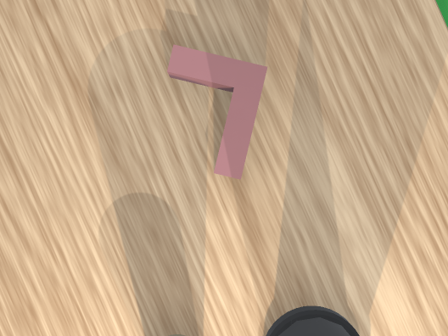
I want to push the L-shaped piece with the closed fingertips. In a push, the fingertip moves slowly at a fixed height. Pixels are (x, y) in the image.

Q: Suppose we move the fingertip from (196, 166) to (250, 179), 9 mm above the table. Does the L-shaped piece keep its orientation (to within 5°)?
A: No
